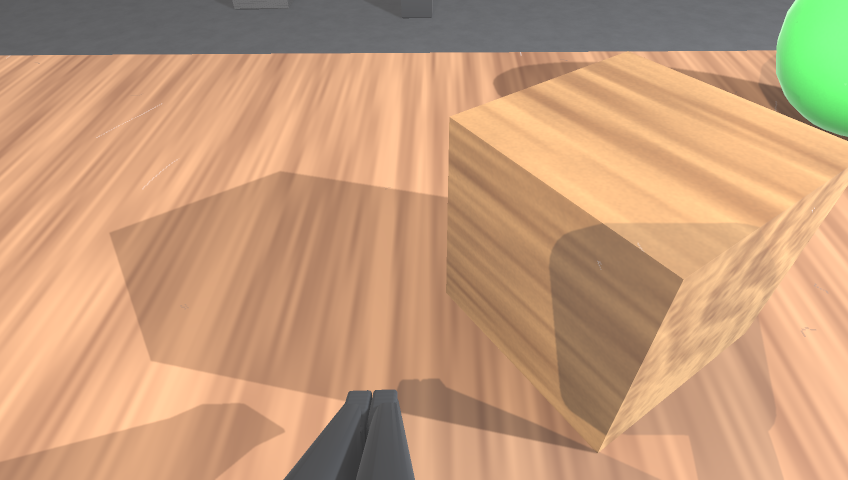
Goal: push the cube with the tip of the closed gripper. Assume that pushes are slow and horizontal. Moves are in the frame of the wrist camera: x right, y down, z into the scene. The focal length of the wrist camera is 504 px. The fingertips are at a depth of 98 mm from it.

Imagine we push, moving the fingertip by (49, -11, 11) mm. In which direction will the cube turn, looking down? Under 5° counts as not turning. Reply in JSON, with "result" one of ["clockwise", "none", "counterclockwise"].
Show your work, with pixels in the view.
The push goes from (373, 407) to (607, 339).
In the view, it goes mostly right.
The center of mass is at (613, 236). Projected to the push's height, it's at (603, 269).
The push's line passes below the center of mass.
Pushing right, below the center of mass, turns it counterclockwise.
Answer: {"result": "counterclockwise"}

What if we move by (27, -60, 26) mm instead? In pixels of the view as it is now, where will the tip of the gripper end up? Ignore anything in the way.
(492, 129)

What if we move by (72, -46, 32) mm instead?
(666, 189)

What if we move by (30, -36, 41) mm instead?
(497, 226)

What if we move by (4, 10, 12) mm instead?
(397, 435)

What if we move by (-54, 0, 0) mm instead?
(97, 407)
